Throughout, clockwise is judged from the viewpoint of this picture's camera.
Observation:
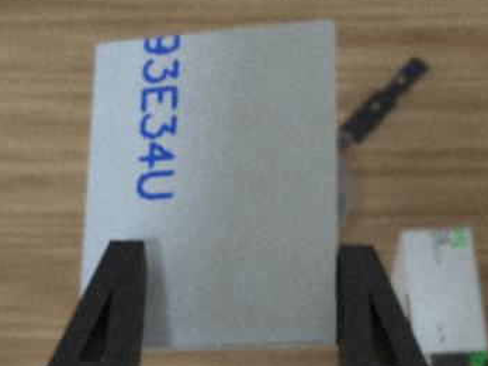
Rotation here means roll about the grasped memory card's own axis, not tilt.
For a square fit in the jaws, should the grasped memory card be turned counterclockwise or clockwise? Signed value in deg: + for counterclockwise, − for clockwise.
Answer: -12
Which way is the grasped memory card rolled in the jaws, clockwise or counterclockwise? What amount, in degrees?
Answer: 12° counterclockwise
